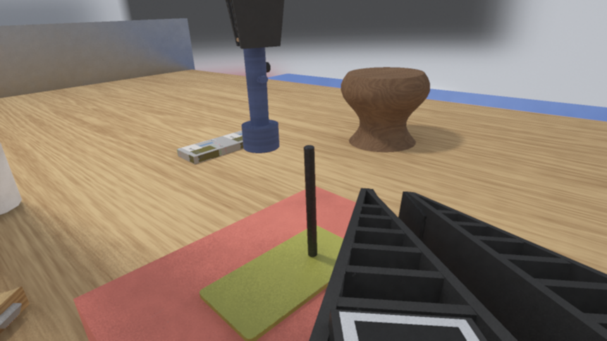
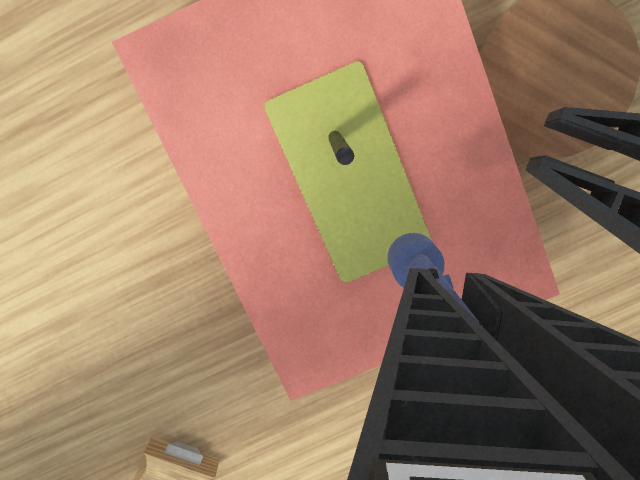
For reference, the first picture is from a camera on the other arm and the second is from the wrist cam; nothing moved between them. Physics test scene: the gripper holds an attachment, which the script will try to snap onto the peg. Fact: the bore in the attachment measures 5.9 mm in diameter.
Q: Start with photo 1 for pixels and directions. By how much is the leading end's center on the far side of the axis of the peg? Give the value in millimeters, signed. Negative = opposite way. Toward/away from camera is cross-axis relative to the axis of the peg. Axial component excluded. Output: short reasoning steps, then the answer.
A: Leading end at (261, 147), peg at (309, 146)
Gap along the axis ≈ 10.4 mm
Pushed straight on, it lands at (263, 170)
Its miss has a component of 21.6 px towards the camera
Scale that way ≈ 0.8 px/mm
Offset = 21.6 / 0.8 = 27.0 mm
Answer: -27.0
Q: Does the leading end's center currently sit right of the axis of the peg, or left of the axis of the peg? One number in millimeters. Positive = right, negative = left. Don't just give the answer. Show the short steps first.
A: Leading end at (261, 147), peg at (309, 146)
Gap along the axis ≈ 10.4 mm
Pushed straight on, it lands at (263, 170)
Its miss has a component of 46.3 px left
Scale that way ≈ 2.2 px/mm
Offset = 46.3 / 2.2 = 21.0 mm
Answer: -21.0
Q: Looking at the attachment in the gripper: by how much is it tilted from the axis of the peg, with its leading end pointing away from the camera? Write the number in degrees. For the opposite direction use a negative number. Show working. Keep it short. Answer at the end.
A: If it were straight, the attachment would be seen about 71° from end-on
It's seen about 71° from end-on
Its rear end leans 71 - 71 = 0°
Answer: 0
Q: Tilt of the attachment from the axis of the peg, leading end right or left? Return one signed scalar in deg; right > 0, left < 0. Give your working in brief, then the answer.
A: Leading end at (261, 147)
30 mm back along its center line: (256, 72)
If it were straight, that would be at (255, 72)
The difference has a component of 0.9 px right
At about 2.67 px/mm, that's 0.9 / 2.67 = 0.3 mm
Its rear end leans asin(0.3 / 30) = 1° that way, so its leading end points left
Answer: -1
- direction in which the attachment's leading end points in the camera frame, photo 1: [0.02, 0.92, 0.39]
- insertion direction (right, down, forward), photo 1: [0.04, 0.92, 0.40]
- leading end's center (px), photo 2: (412, 256)
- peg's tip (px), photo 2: (345, 156)
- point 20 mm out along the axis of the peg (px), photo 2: (350, 165)
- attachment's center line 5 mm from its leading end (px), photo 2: (415, 261)
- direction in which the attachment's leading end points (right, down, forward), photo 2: [-0.02, -0.25, 0.97]
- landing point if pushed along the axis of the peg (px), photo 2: (406, 247)
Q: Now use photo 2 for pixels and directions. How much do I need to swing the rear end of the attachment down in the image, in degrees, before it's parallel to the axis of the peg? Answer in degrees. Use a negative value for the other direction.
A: 1
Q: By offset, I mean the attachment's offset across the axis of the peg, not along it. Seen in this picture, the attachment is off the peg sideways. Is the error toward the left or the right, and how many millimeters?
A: Toward the right, 19.3 mm
